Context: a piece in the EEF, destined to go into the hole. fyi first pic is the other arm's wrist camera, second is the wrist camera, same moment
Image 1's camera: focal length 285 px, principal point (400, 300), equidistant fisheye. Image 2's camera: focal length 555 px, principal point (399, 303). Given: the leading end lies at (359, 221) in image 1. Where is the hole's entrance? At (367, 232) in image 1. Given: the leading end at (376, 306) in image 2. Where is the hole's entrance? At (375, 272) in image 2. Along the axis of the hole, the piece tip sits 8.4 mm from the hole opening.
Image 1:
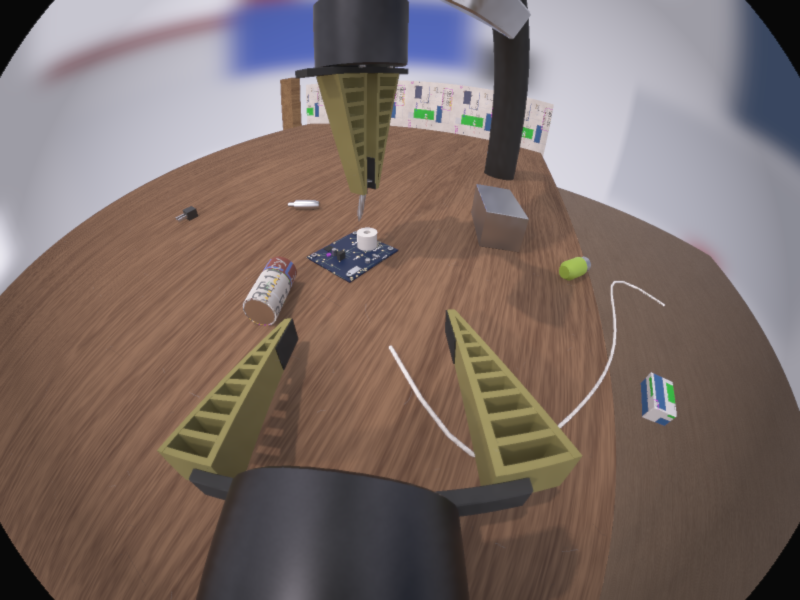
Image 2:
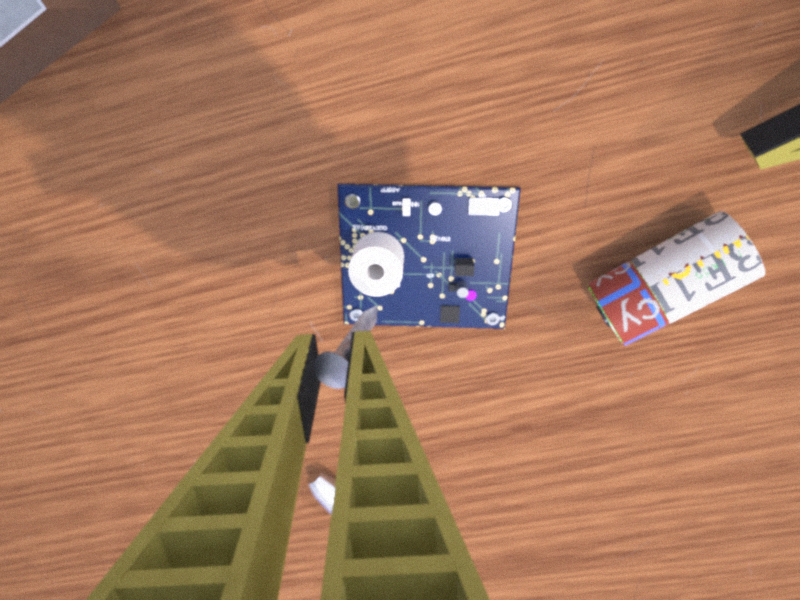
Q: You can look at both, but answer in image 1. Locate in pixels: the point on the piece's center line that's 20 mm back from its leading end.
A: (362, 200)

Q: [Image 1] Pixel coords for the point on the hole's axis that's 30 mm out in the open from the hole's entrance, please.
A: (366, 202)

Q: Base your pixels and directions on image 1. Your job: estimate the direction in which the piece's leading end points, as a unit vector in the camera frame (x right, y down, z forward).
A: [-0.19, 0.85, 0.50]

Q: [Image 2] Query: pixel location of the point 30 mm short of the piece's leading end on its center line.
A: (345, 352)

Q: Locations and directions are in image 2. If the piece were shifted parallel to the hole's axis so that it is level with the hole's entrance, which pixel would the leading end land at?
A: (378, 295)

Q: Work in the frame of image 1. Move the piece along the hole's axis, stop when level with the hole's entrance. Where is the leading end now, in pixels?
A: (359, 229)

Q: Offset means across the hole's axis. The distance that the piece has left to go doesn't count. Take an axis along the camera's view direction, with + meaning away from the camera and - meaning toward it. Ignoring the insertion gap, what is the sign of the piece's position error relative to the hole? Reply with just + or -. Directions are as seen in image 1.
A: +

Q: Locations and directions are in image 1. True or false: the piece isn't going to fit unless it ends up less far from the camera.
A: True

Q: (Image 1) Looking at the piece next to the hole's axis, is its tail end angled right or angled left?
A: right

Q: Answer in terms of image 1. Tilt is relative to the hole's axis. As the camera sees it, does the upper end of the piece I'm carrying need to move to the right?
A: No

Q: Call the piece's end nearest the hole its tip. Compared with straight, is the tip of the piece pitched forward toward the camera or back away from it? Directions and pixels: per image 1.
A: The tip is pitched forward toward the camera.

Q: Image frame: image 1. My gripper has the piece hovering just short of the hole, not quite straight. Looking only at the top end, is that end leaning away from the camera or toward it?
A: Away from the camera.

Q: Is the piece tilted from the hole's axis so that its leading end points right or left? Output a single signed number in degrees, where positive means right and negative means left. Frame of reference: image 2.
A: 13
